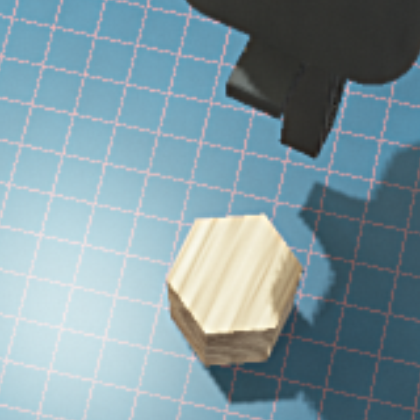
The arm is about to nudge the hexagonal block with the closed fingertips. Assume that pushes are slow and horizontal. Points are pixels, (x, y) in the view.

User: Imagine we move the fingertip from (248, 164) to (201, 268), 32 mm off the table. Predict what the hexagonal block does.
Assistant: It slides, and turns counterclockwise by about 30° (seen from above).
